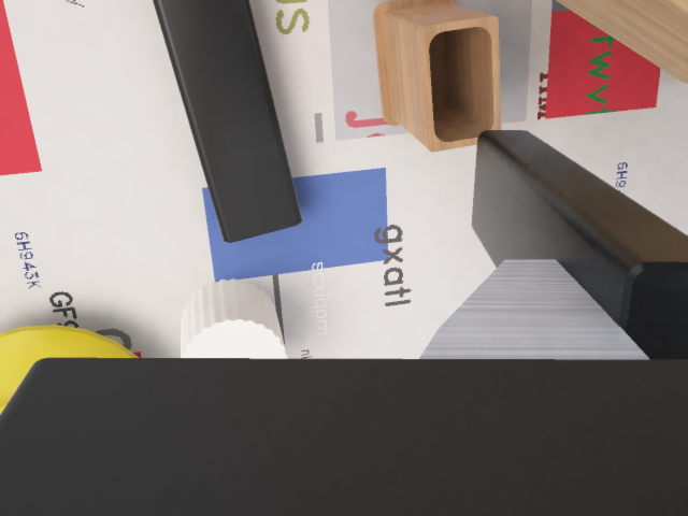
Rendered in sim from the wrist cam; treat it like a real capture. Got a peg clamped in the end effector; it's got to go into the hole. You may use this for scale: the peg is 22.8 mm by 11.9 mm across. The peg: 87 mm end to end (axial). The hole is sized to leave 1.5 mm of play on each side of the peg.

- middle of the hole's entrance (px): (462,86)
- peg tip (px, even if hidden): (501,182)
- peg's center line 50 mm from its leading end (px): (568,255)
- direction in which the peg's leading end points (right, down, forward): [-0.01, -0.32, 0.95]
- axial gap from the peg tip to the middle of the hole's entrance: 22.6 mm
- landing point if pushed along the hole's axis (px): (465,154)
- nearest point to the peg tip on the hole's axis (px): (499,106)
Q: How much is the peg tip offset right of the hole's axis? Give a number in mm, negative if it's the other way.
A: 2.0
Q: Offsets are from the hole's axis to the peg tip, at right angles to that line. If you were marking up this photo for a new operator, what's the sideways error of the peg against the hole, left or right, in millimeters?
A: Right, 2.0 mm
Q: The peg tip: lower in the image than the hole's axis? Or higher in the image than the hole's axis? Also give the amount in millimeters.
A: lower, 16.6 mm
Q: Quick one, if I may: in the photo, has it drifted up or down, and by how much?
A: Down, 16.6 mm
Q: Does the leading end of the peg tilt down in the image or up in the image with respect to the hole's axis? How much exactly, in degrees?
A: down, 5°
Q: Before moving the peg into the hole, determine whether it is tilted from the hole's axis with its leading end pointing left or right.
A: right
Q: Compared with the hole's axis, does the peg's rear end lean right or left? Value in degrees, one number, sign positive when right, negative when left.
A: -11
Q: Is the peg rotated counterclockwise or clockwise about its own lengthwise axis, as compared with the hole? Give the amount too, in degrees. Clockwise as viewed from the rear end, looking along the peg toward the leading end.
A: clockwise, 8°
